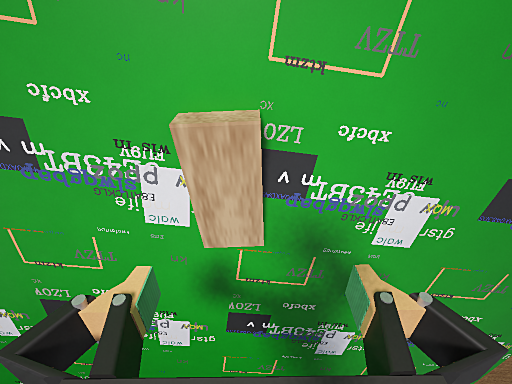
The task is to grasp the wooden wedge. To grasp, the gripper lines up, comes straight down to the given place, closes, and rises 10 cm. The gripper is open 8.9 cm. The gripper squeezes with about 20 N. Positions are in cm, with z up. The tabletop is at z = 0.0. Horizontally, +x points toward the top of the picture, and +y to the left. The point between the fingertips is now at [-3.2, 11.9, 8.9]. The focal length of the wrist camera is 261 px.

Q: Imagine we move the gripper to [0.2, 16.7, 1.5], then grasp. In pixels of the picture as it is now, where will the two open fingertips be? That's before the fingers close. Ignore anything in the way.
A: [107, 147] and [248, 147]

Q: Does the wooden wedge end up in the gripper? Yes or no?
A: No
